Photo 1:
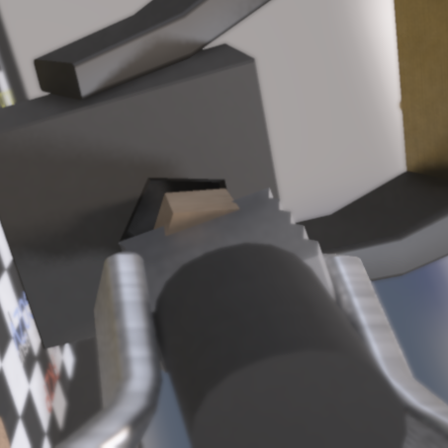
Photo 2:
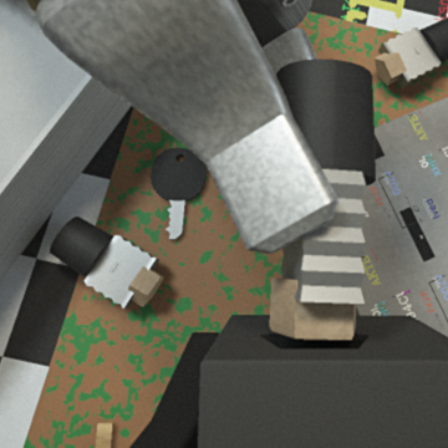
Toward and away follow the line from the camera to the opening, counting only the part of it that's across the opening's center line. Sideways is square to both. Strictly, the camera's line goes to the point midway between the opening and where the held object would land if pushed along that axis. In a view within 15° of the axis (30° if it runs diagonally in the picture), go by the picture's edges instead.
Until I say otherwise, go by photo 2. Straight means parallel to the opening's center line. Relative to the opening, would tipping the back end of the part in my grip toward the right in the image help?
No

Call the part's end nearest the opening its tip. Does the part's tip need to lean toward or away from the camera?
It needs to lean away from the camera.

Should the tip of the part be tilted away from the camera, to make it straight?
Yes

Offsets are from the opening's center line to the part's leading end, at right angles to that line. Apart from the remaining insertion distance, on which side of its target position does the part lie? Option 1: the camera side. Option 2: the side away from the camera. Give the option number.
1

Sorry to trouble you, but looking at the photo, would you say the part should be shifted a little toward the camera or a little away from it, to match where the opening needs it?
away

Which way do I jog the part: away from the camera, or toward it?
away
